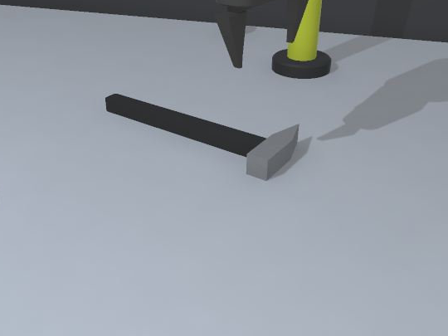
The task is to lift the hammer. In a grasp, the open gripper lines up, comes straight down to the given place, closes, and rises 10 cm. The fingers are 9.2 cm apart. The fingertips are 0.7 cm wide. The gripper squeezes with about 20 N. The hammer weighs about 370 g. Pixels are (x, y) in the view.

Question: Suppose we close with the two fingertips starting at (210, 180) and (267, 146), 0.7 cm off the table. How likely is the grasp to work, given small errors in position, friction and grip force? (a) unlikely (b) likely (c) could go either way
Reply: c
